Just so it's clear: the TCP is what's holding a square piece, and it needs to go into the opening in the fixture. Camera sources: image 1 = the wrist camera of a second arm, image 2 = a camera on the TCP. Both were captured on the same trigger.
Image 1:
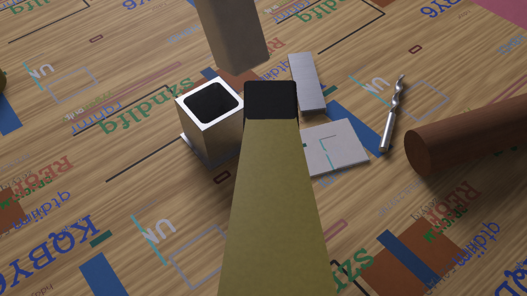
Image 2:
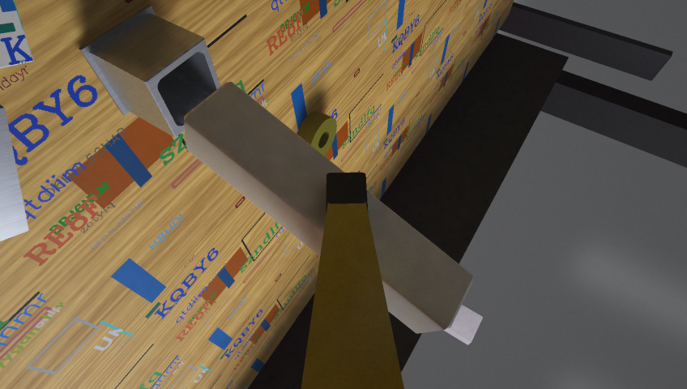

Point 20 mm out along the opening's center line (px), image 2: (228, 109)
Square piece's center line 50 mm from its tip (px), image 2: (327, 212)
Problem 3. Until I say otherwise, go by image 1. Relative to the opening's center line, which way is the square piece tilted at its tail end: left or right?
Left
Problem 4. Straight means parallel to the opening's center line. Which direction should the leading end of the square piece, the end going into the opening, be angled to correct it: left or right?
left
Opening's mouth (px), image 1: (210, 102)
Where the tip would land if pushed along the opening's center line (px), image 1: (248, 105)
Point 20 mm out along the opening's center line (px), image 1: (205, 74)
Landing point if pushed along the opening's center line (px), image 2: (145, 82)
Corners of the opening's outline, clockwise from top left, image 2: (154, 83), (201, 48), (218, 95), (178, 129)
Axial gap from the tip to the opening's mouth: 28.8 mm
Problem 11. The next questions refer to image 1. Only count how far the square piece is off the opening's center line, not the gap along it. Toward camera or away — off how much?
6.4 mm toward the camera.
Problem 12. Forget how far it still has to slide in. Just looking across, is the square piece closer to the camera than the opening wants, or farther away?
closer
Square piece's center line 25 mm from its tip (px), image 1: (227, 14)
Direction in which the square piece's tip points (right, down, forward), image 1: [0.26, 0.80, 0.54]
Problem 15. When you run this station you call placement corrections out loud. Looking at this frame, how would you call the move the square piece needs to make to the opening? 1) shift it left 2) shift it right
1
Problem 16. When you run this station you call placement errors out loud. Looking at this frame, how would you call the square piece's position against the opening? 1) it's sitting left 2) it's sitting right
2
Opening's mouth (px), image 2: (189, 89)
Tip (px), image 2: (206, 114)
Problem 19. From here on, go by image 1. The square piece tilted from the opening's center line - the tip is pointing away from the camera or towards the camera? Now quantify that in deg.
Towards, 19°
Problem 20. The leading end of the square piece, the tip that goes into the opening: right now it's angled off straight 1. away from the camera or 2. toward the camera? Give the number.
2
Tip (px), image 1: (243, 64)
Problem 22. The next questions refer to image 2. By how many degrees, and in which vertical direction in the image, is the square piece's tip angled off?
11° up
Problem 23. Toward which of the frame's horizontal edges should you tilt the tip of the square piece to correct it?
Toward the bottom edge
